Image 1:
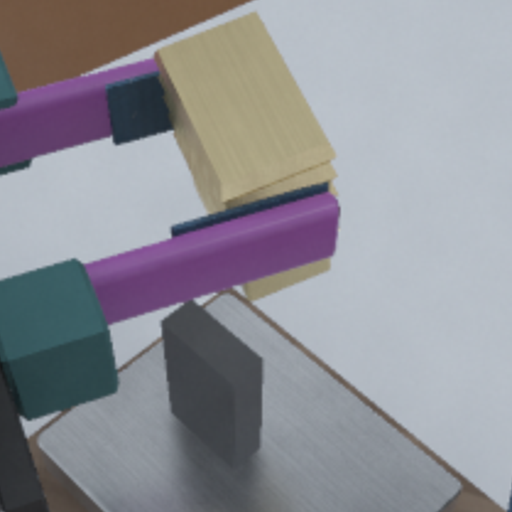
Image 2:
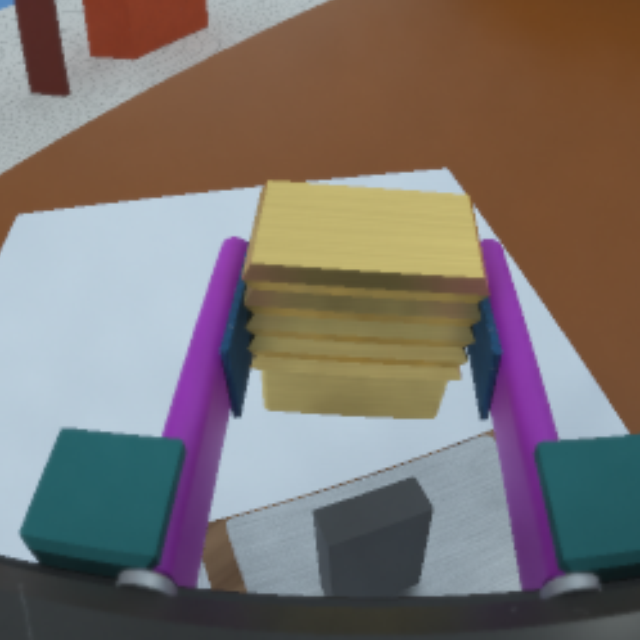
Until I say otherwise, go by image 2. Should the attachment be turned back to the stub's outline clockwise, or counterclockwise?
counterclockwise
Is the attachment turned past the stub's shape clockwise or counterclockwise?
clockwise
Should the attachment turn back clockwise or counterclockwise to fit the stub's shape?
counterclockwise
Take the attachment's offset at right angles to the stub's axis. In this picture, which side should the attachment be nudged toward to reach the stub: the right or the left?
It should be nudged toward the right.
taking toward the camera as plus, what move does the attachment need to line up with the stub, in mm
+12.8 mm
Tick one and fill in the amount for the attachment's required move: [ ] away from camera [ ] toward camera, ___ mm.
Toward camera, 12.8 mm
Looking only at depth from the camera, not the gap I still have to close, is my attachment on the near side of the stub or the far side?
It's on the far side.
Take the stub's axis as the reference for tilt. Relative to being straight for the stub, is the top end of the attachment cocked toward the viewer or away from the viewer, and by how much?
Toward the viewer, 8°
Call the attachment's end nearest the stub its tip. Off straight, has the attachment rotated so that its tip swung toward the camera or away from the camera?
Away from the camera
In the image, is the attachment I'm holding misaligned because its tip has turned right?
No
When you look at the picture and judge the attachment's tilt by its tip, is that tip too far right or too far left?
The tip is too far left.
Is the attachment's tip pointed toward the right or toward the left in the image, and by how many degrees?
Toward the left, 4°
